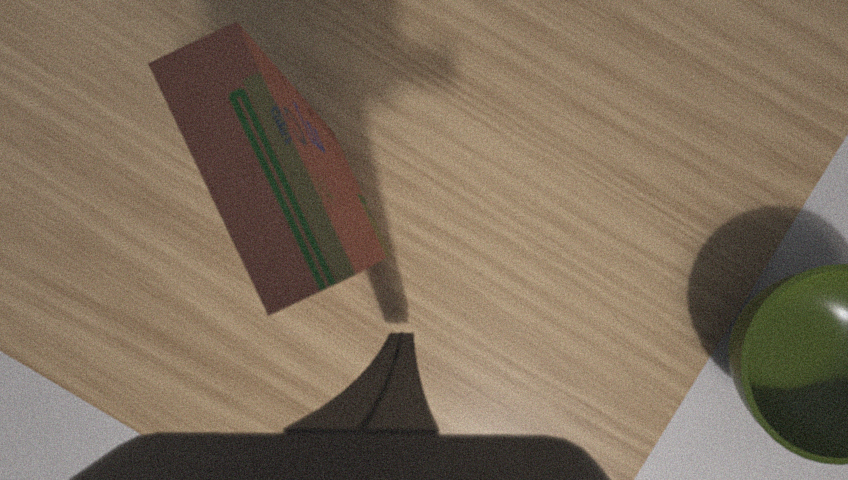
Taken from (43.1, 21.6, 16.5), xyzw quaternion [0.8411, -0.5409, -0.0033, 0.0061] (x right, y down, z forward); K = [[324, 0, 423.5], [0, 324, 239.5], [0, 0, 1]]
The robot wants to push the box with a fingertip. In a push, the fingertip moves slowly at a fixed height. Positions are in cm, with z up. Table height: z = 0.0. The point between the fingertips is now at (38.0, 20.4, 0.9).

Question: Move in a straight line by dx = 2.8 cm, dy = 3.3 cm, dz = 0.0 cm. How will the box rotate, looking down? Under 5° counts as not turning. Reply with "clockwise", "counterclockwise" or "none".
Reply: none

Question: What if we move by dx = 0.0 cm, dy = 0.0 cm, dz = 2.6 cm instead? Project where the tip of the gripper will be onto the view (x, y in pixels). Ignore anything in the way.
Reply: (397, 361)
